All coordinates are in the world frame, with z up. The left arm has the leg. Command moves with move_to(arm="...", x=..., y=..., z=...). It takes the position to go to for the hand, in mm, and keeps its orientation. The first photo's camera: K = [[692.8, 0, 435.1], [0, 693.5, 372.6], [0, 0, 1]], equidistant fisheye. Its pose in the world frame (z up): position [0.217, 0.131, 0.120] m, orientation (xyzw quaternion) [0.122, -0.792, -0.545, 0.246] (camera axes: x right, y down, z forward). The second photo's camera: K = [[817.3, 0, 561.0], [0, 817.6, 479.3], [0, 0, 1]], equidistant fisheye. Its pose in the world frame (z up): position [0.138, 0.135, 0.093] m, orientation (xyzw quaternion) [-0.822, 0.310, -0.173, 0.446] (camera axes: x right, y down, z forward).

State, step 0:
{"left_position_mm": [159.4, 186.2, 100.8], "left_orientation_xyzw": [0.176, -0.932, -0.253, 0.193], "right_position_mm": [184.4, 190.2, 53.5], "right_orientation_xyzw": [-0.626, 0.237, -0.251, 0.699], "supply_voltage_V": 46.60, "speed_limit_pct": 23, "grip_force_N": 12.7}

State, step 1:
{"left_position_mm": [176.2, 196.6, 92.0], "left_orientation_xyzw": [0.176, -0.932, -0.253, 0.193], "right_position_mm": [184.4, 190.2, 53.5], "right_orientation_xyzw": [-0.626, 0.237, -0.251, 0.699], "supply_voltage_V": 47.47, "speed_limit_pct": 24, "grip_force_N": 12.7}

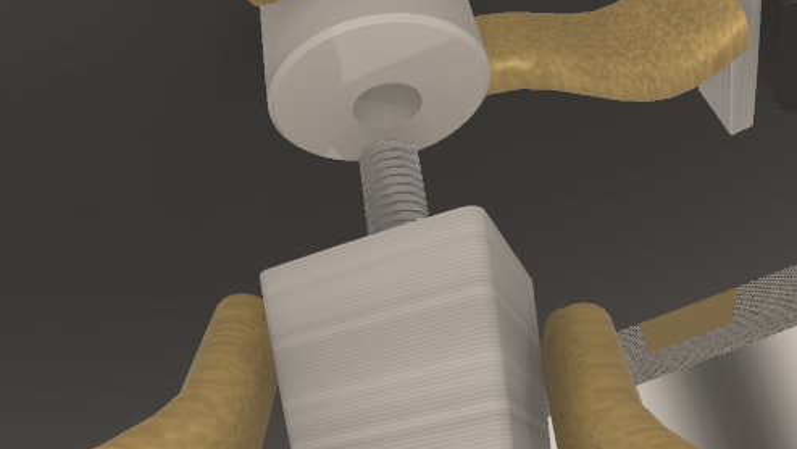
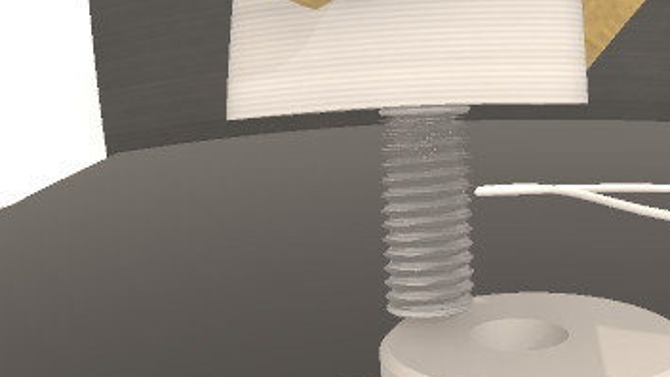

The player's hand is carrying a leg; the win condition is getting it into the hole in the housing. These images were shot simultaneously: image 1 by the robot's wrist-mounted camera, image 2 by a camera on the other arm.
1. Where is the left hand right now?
[176.2, 196.6, 92.0]
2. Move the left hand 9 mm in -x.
move_to(arm="left", x=167.2, y=196.6, z=92.0)
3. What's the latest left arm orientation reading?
[0.176, -0.932, -0.253, 0.193]
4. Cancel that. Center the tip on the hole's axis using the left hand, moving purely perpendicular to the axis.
move_to(arm="left", x=179.9, y=188.6, z=92.1)
